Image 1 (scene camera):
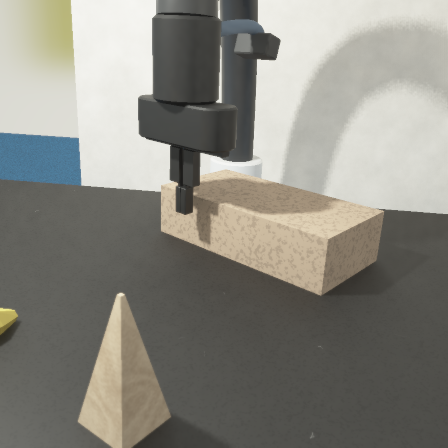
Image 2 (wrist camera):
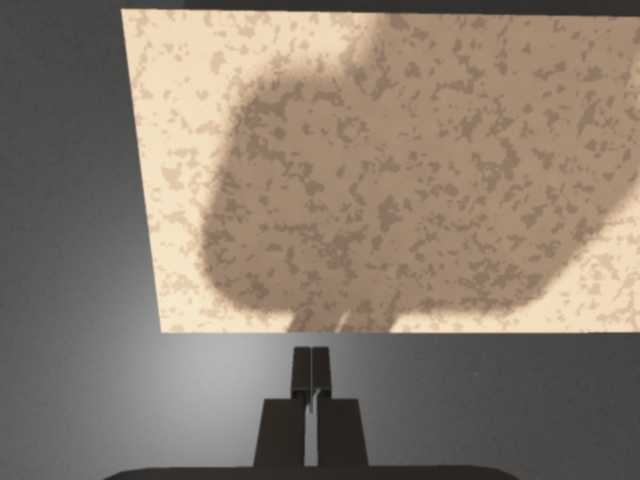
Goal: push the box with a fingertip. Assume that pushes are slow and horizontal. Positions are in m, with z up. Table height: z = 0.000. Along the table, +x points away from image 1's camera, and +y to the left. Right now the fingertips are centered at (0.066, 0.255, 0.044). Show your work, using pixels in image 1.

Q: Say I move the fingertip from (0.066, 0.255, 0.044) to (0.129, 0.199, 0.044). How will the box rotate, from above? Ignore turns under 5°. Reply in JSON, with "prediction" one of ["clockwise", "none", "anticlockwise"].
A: Center of mass: (265, 221)
Path: (184, 212) to (236, 196)
Looking along the push, its line passes 0.051 m left of the center of mass.
Pushing on the left turns it clockwise.
Answer: {"prediction": "clockwise"}
